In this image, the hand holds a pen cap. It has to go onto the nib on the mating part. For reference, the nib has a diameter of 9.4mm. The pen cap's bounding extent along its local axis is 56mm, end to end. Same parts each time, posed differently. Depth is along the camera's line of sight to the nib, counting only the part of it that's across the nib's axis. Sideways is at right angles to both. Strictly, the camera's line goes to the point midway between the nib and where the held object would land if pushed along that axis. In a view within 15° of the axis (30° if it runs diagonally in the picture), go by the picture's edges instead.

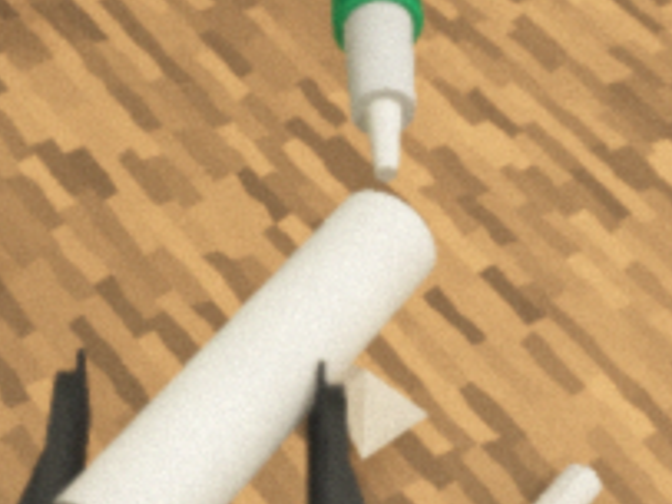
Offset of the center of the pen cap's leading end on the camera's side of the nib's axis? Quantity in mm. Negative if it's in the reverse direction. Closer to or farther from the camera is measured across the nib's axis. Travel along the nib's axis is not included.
0
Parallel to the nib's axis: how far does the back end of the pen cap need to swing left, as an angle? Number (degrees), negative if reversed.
-33

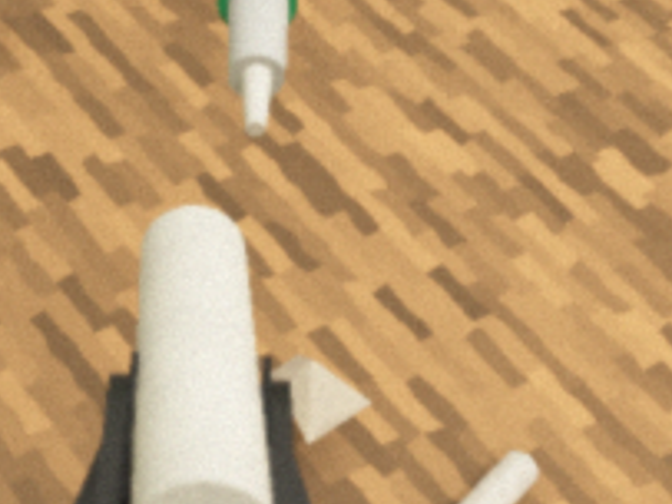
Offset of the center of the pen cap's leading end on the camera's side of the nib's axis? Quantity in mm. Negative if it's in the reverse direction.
2
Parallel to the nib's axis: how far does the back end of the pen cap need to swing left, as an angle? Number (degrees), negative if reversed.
3

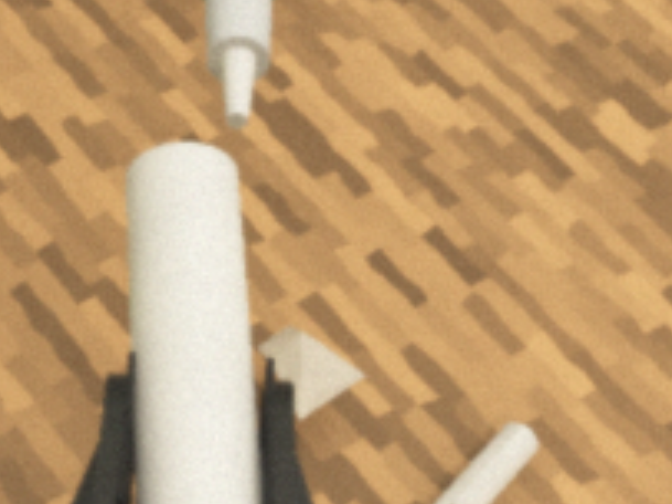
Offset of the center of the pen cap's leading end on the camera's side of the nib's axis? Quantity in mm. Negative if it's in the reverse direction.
3
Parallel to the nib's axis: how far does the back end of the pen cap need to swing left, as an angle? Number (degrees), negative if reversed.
4

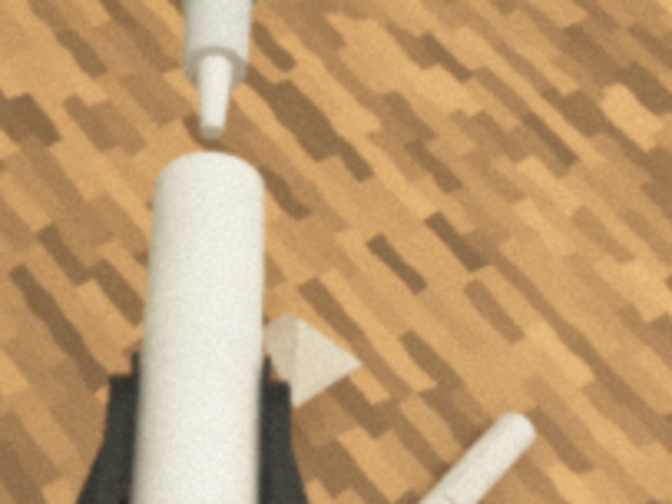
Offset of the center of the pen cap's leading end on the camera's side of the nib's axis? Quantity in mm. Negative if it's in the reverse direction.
0
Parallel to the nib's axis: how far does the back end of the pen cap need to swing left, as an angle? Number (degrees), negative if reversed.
0

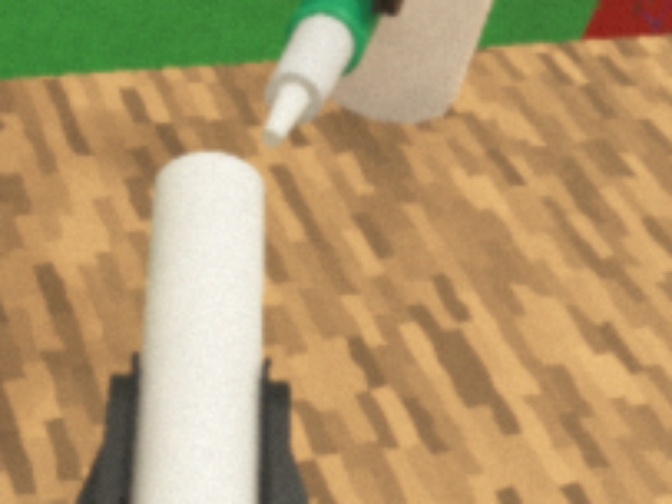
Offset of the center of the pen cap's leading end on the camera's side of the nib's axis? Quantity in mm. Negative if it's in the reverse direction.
5
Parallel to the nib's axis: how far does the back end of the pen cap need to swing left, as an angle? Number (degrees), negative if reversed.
21
